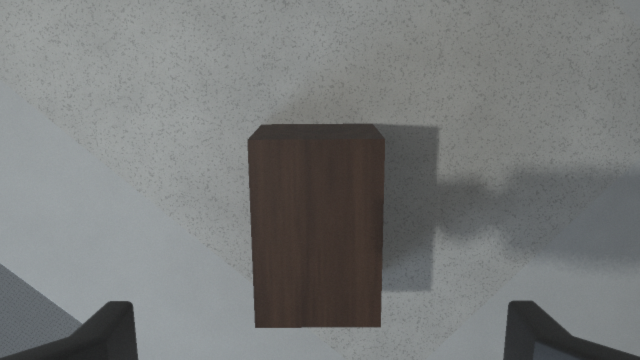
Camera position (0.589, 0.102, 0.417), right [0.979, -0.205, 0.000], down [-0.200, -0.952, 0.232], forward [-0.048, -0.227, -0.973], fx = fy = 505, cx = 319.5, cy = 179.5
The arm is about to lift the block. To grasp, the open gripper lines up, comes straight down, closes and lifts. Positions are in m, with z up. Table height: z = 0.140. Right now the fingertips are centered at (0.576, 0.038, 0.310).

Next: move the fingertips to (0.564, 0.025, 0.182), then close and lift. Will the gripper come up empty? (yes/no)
no

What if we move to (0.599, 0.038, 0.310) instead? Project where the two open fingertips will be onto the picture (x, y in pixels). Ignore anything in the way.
(230, 326) and (602, 326)

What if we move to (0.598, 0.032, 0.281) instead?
(249, 294) and (547, 294)
